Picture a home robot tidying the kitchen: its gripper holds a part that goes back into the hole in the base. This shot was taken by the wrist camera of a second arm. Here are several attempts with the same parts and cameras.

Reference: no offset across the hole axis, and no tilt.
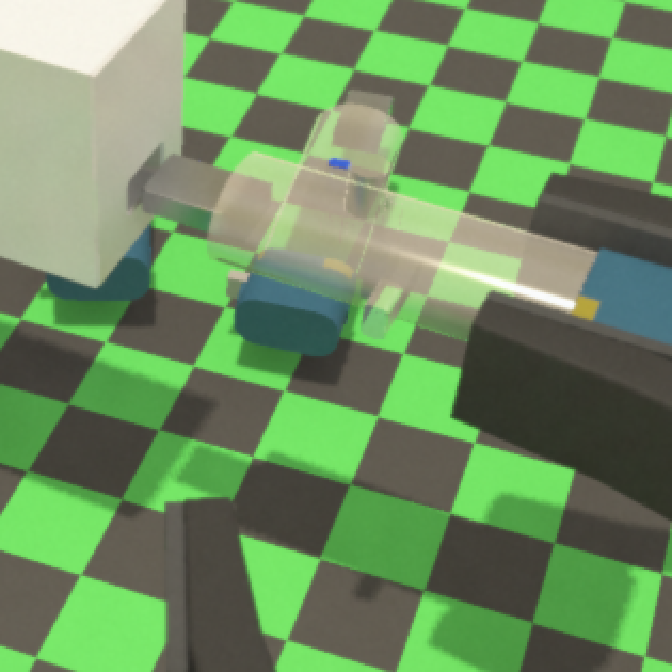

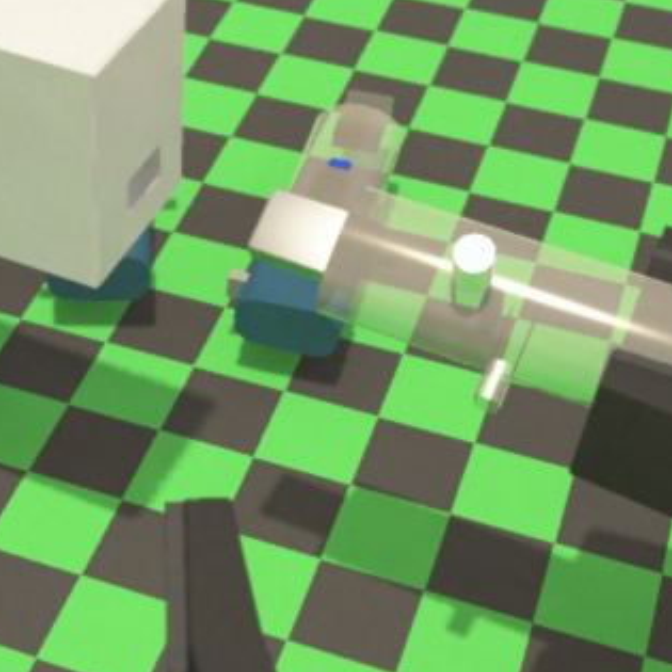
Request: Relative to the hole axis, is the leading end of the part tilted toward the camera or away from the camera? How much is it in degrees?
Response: Toward, 1°

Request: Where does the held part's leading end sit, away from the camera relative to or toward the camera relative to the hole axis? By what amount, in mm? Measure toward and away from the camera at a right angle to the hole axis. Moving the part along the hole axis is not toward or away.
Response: Away, 1.1 mm

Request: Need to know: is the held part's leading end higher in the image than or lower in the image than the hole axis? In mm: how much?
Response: Lower, 0.9 mm

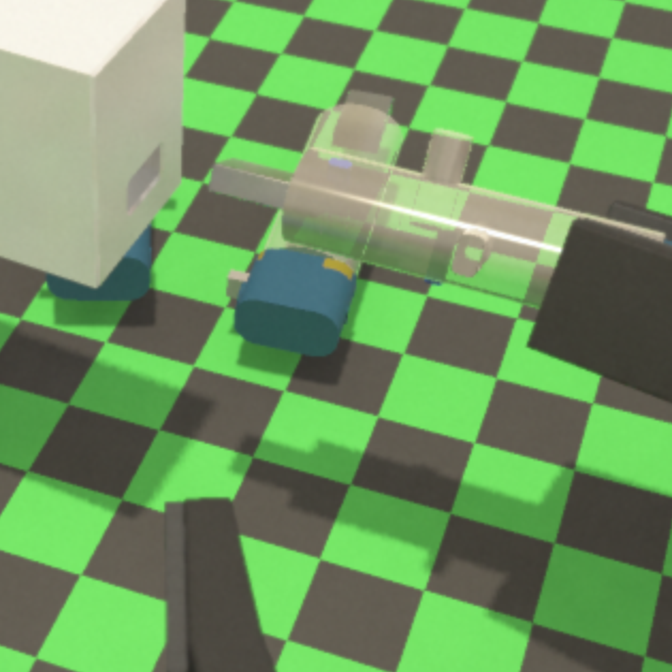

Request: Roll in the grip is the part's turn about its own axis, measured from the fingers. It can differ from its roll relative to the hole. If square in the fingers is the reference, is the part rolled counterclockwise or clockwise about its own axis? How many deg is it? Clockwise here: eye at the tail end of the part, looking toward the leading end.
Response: 0°

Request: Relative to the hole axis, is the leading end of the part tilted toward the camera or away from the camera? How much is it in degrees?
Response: Toward, 3°

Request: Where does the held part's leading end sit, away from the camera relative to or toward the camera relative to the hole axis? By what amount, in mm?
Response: Away, 4.1 mm

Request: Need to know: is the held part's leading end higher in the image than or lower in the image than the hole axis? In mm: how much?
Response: Higher, 3.1 mm

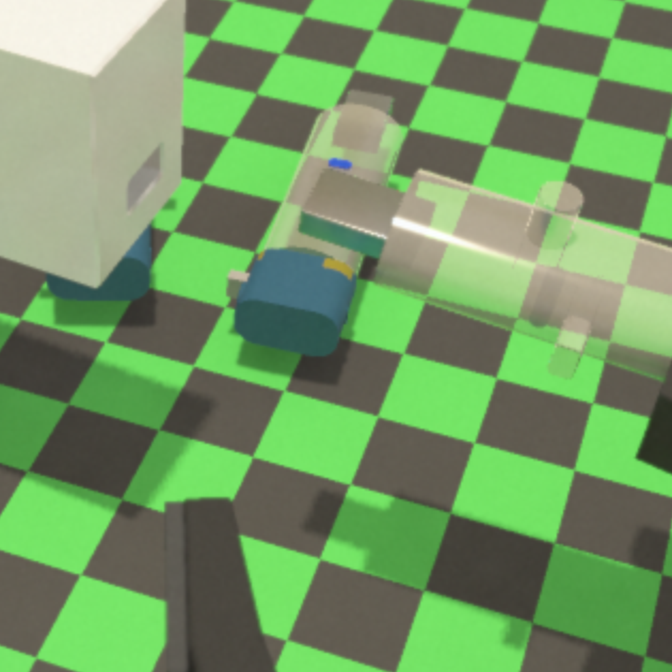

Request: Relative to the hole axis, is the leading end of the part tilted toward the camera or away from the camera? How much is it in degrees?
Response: Toward, 5°

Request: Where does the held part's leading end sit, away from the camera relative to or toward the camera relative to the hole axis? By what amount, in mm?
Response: Toward, 3.6 mm

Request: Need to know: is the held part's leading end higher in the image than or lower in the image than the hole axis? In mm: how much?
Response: Higher, 3.2 mm
